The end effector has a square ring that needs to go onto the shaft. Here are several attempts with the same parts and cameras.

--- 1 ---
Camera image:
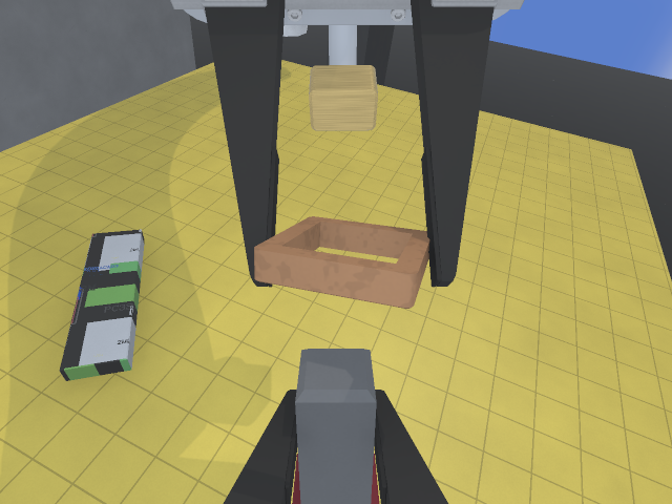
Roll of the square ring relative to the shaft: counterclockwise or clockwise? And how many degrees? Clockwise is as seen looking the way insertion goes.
Clockwise, 18°
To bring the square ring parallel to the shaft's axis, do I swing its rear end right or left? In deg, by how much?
Left, 3°
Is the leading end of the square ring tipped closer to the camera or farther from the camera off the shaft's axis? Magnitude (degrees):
Closer, 7°
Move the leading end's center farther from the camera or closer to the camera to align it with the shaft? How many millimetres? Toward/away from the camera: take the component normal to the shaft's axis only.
Farther, 0.6 mm
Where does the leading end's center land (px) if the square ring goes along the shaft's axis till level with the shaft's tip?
(348, 369)

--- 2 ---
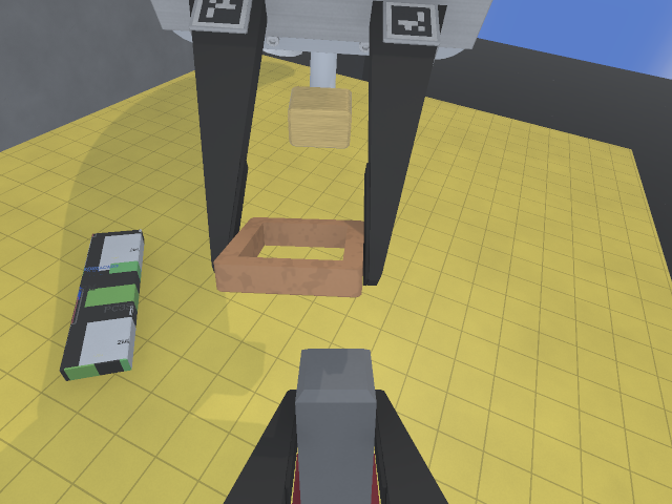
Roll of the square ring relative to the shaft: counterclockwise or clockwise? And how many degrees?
Clockwise, 4°
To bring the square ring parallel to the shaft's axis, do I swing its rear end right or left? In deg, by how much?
Left, 1°
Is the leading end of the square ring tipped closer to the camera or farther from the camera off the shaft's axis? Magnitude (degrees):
Closer, 2°
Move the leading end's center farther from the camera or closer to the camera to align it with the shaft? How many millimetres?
Closer, 9.9 mm
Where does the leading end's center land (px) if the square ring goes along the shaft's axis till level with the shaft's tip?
(302, 344)

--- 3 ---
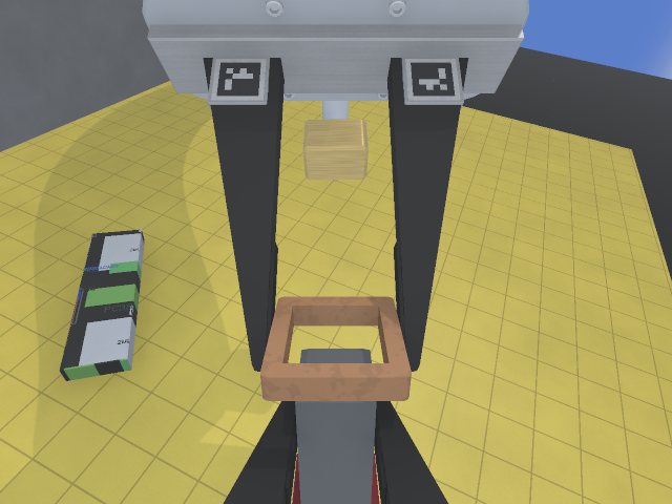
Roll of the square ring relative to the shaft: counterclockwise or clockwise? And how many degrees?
0°
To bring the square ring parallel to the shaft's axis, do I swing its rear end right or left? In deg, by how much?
0°
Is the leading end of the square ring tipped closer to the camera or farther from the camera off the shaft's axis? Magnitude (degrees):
0°
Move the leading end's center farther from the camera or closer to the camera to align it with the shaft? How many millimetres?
0.0 mm
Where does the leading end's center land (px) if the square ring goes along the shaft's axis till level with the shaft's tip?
(335, 367)

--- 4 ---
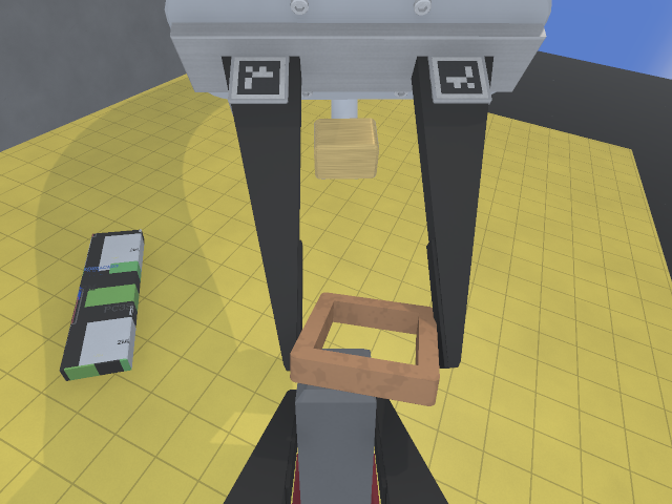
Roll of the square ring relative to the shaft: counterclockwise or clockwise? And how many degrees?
Clockwise, 11°
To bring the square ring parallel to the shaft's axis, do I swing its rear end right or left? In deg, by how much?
Left, 3°
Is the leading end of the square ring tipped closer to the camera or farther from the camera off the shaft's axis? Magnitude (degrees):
Closer, 4°
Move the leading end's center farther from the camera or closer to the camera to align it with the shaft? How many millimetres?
Closer, 0.6 mm
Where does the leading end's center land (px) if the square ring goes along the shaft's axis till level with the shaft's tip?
(368, 367)

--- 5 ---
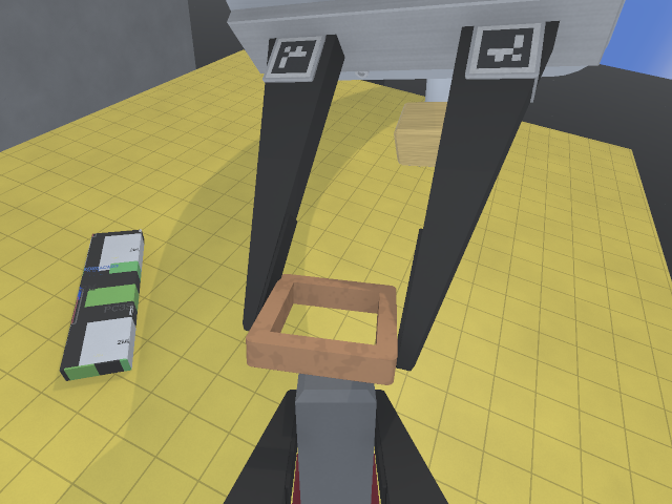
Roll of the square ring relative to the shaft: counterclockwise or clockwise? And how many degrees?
Clockwise, 7°
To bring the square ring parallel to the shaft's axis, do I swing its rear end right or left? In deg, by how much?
Left, 3°
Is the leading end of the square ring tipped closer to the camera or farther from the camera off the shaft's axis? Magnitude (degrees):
Closer, 1°
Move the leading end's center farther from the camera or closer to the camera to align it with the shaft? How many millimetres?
Closer, 1.1 mm
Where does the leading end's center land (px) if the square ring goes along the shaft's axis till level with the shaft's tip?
(329, 365)

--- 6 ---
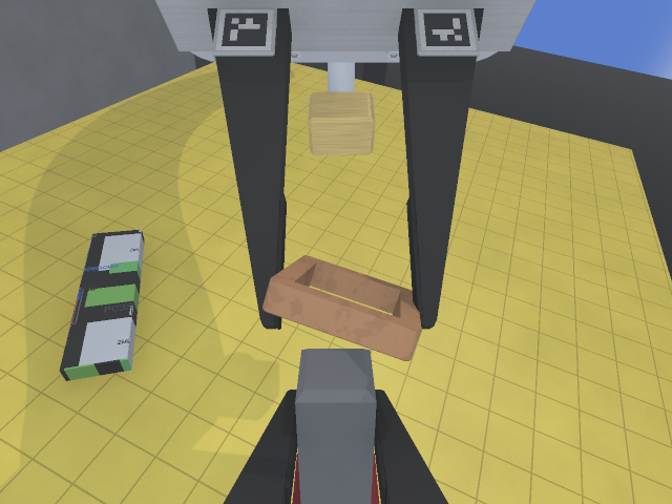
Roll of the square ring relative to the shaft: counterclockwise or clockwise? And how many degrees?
Clockwise, 12°
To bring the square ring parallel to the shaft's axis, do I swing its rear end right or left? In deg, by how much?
Left, 17°
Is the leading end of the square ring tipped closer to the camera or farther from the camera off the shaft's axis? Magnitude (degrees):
Closer, 14°
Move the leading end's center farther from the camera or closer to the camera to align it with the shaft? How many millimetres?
0.0 mm
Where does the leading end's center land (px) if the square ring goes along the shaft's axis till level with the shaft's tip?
(344, 368)

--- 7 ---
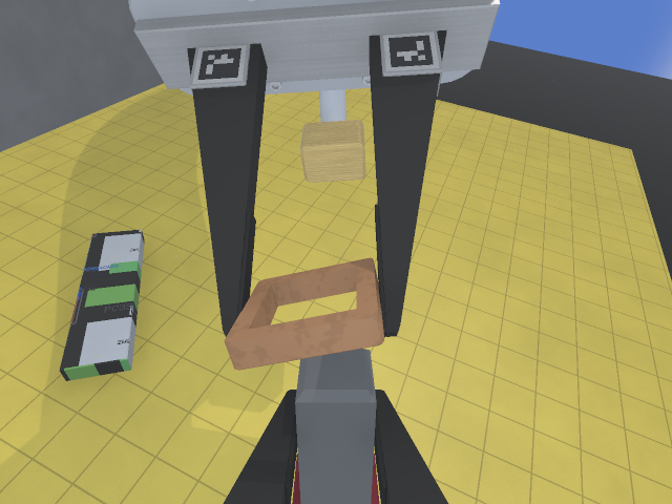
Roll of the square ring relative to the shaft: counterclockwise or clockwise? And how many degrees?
Clockwise, 3°
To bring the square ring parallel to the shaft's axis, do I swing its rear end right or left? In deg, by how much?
Right, 13°
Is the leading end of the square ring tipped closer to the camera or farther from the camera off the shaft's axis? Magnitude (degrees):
Closer, 7°
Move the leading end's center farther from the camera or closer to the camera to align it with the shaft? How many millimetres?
Farther, 0.5 mm
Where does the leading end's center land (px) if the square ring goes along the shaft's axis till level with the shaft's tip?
(316, 369)

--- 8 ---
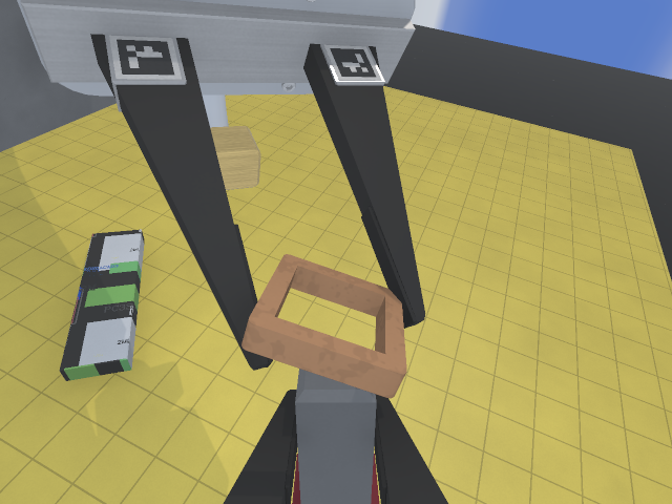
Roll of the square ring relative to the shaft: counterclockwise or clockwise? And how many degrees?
Clockwise, 7°
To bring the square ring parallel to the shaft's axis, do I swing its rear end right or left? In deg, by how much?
Left, 18°
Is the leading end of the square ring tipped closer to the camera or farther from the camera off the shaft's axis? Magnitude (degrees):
Farther, 1°
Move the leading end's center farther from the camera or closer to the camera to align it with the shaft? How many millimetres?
Farther, 4.0 mm
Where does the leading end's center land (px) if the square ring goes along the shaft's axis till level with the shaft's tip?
(328, 379)
